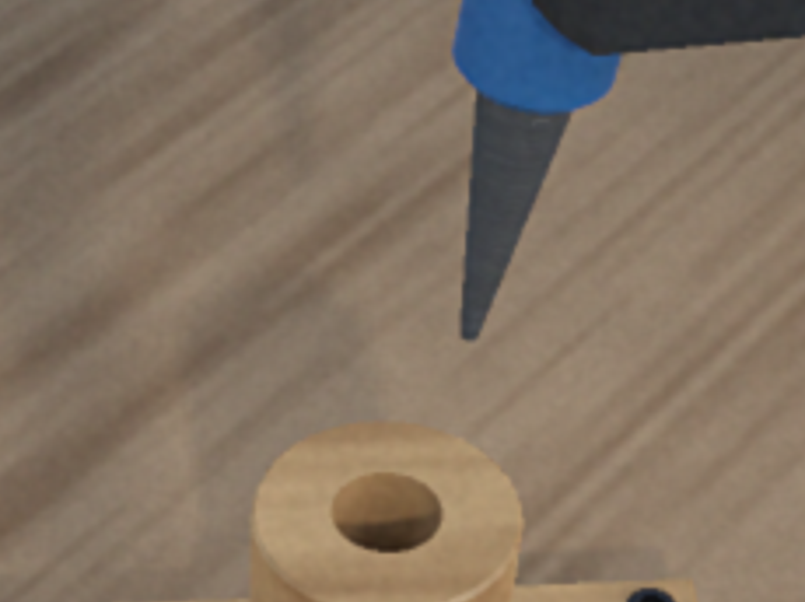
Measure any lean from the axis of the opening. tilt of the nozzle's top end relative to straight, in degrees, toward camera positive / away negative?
-3°
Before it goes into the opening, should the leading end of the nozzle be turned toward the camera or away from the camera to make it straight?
away
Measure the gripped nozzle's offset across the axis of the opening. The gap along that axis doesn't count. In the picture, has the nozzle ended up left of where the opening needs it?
No
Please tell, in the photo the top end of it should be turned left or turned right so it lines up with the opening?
left
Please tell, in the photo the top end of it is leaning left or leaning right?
right
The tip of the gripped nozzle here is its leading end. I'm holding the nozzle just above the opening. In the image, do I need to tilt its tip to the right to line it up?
Yes
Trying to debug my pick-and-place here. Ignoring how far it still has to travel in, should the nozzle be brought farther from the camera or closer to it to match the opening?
Closer
